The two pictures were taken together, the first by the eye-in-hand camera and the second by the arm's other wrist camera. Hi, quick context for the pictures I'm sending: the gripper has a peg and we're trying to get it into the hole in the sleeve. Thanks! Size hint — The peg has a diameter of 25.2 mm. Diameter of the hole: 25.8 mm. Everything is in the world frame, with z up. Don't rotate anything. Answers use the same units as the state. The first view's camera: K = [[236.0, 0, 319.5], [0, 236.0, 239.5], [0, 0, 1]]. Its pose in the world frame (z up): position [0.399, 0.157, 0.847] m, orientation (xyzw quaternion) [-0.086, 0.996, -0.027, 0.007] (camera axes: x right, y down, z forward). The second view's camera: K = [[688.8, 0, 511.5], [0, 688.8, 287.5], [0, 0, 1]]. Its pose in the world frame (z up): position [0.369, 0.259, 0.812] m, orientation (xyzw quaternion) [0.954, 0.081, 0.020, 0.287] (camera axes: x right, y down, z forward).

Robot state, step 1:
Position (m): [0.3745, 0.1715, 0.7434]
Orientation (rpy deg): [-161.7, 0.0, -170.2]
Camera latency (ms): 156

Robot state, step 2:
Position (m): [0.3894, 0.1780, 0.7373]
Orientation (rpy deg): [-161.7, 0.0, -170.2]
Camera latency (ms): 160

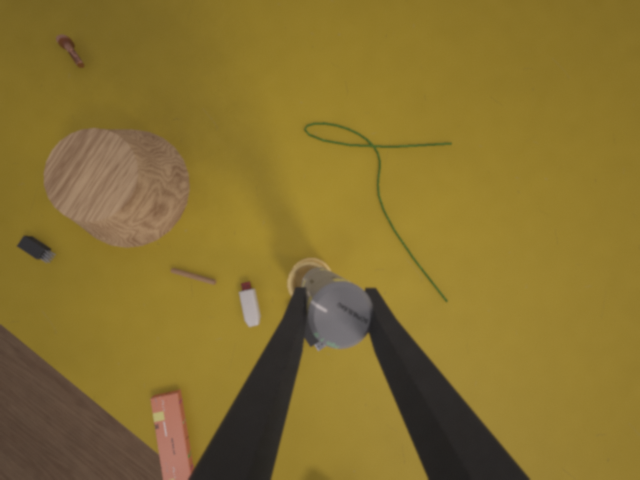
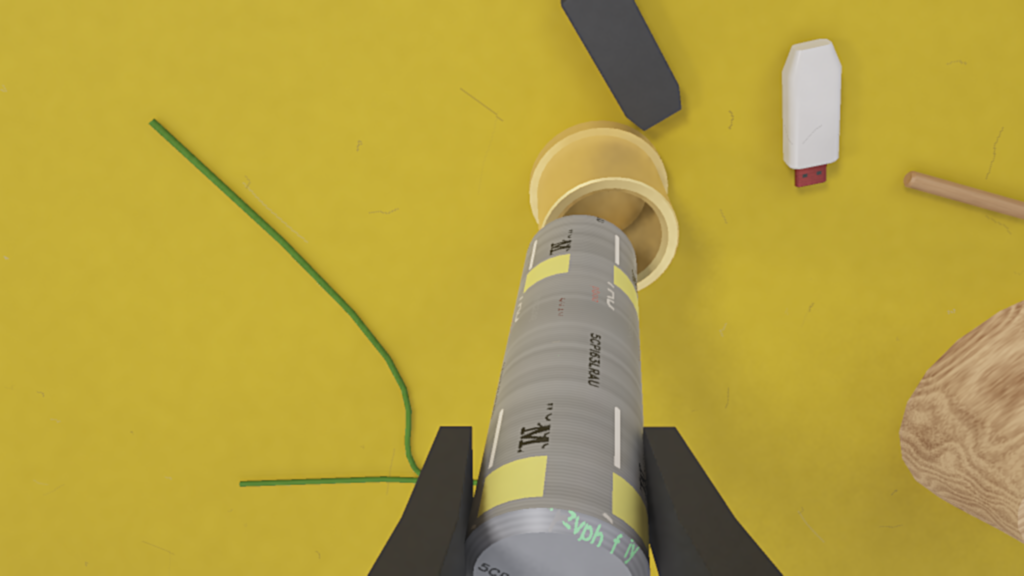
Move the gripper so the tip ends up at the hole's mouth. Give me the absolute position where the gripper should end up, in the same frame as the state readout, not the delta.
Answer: [0.3966, 0.1795, 0.7296]
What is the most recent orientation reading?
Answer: [-161.7, 0.0, -170.2]
